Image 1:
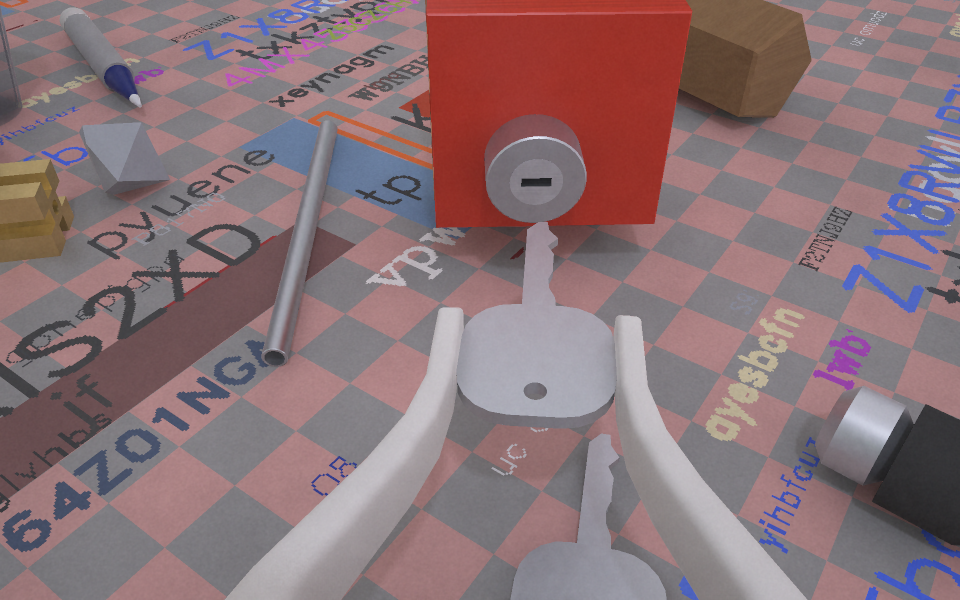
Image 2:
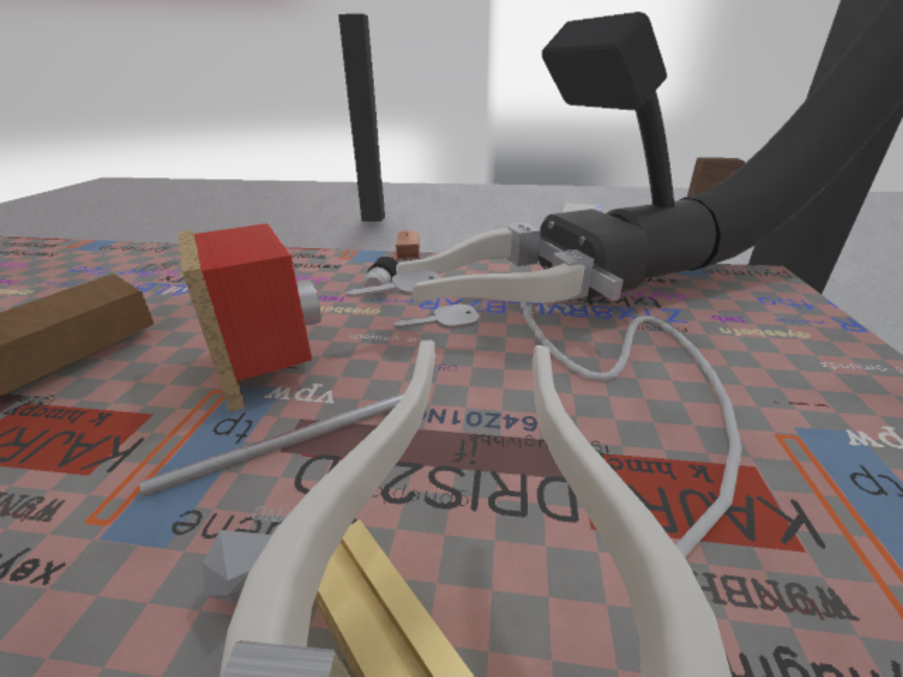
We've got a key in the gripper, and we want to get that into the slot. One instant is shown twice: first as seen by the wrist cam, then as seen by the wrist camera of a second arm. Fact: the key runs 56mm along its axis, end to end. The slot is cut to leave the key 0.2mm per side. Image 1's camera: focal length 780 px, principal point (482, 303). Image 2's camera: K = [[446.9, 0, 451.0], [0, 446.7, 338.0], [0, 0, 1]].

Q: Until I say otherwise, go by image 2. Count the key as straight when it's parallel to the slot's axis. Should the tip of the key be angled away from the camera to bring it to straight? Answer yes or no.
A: no
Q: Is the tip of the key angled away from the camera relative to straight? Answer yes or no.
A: yes
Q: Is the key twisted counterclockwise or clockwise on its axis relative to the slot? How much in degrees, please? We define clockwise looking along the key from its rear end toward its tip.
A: Counterclockwise, 1°
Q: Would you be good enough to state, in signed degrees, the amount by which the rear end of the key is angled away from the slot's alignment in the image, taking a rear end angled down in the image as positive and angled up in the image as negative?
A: +3°
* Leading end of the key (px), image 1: (542, 225)
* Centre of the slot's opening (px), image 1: (536, 182)
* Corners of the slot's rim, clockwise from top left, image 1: (521, 178), (551, 177), (551, 186), (521, 186)
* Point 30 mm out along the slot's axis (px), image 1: (548, 259)
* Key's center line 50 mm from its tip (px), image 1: (535, 393)
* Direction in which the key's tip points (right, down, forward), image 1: [0.09, -0.65, 0.75]
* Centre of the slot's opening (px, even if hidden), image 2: (314, 301)
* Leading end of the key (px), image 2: (346, 294)
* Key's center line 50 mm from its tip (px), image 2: (430, 280)
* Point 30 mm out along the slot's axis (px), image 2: (367, 289)
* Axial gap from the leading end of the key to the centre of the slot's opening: 17.6 mm
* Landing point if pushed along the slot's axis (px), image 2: (314, 301)
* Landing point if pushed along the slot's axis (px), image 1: (536, 182)
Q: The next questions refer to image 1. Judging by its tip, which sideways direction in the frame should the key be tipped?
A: Left
